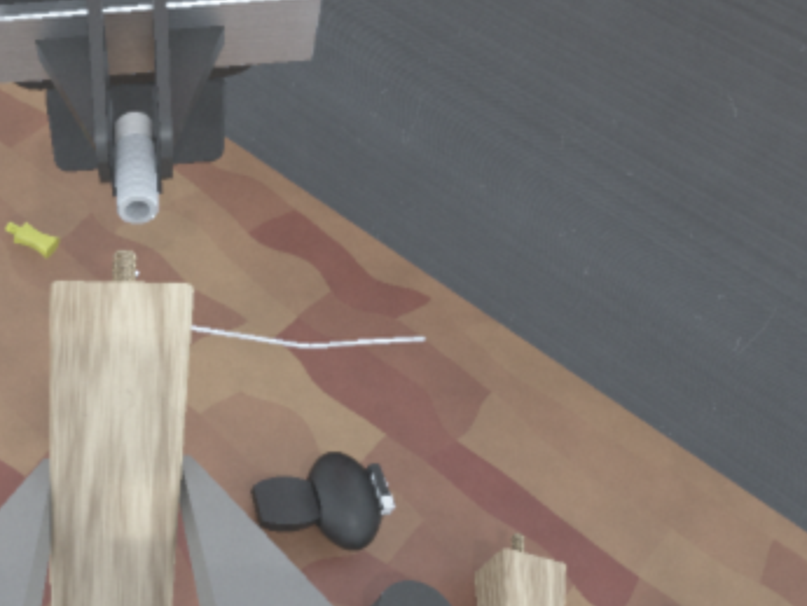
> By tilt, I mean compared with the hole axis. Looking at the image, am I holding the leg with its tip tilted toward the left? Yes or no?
No
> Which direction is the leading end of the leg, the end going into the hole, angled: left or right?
right
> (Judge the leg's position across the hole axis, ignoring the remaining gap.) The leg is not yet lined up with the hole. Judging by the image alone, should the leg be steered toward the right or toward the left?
Toward the right
